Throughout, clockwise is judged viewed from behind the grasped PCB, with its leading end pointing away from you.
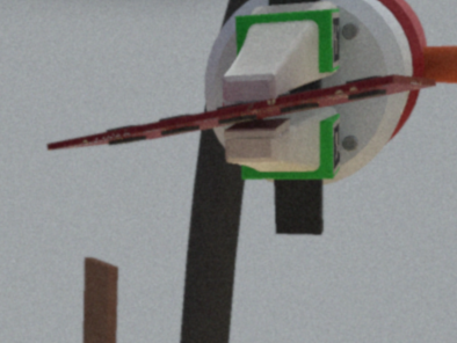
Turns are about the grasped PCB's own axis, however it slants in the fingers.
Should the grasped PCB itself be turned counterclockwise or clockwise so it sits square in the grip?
Counterclockwise

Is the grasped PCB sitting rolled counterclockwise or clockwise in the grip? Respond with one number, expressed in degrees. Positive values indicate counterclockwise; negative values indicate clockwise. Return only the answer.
-9
